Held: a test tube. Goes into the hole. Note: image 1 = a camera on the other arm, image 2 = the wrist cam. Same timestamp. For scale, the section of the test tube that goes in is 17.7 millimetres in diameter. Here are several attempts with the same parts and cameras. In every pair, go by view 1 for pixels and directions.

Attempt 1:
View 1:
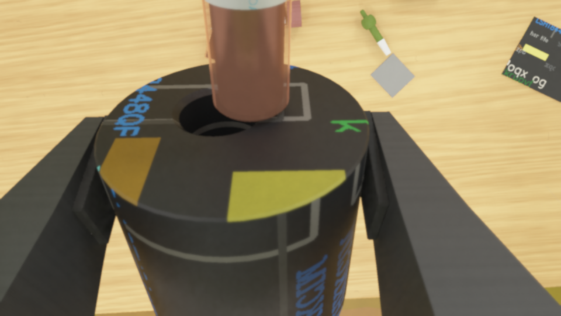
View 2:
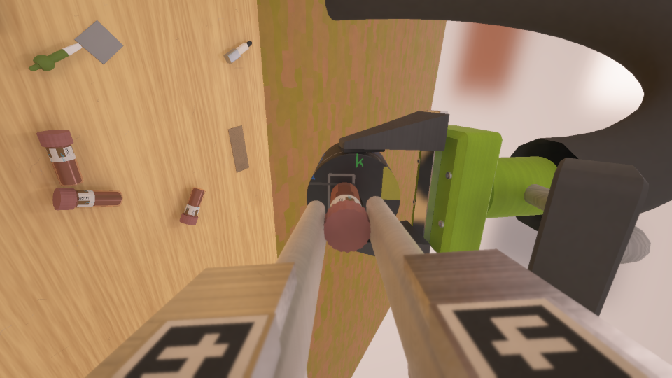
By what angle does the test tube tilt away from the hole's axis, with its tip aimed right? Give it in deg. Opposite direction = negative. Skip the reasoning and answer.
-1

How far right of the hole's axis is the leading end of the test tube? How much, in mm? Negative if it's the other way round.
7.7

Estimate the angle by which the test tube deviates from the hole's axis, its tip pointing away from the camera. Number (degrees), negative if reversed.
2
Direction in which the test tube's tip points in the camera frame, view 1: [-0.01, 0.75, 0.66]

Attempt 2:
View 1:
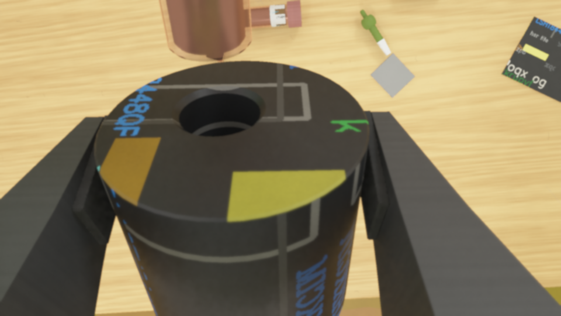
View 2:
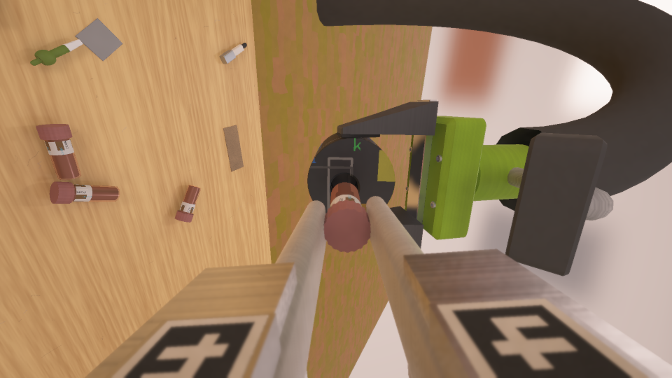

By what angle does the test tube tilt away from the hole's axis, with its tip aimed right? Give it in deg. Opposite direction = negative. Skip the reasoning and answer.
0

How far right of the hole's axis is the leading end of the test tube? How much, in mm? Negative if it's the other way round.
0.0

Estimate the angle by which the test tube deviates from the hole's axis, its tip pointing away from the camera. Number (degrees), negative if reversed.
0
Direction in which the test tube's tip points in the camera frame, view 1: [0.02, 0.77, 0.63]

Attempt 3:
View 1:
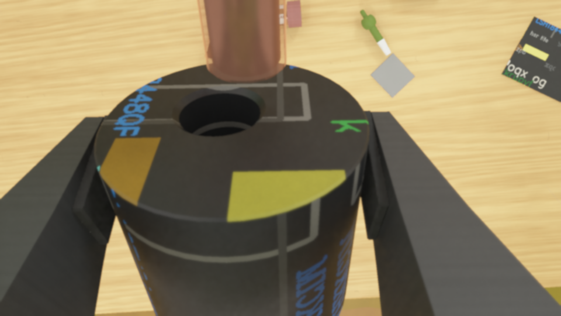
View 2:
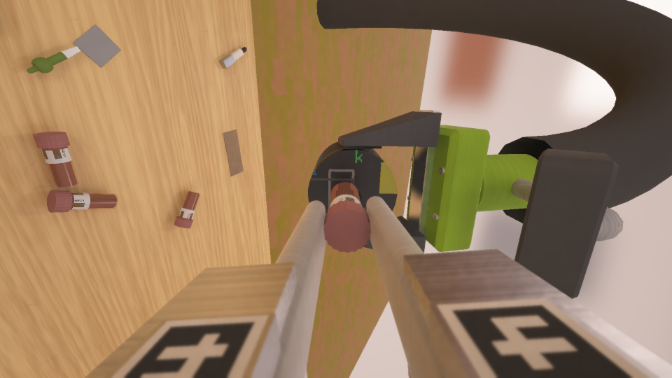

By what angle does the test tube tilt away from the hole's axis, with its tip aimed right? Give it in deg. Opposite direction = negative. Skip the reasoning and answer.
0

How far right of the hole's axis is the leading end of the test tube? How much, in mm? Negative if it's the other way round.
7.4

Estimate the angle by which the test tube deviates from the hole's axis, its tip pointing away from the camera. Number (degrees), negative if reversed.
0
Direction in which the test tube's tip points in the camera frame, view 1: [0.02, 0.77, 0.63]

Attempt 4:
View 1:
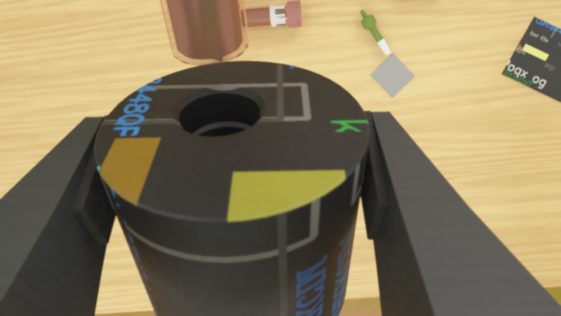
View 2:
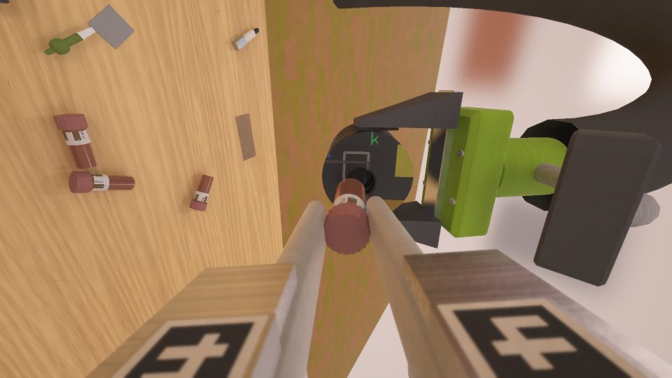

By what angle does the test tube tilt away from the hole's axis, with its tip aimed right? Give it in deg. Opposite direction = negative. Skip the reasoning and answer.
2

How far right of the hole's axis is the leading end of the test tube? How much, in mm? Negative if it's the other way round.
0.0

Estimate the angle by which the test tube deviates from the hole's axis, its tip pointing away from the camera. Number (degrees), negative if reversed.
-3
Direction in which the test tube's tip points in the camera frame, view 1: [0.07, 0.80, 0.60]
